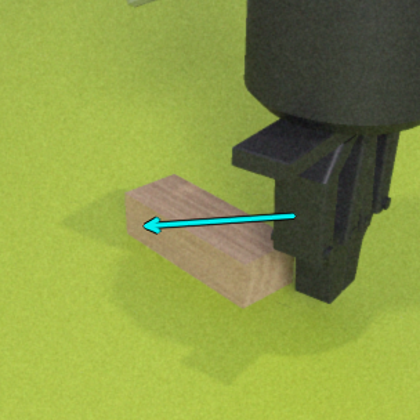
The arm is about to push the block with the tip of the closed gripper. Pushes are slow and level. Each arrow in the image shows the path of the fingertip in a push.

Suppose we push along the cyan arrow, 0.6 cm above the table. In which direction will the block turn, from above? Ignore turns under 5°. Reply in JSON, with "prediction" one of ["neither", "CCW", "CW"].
{"prediction": "CCW"}
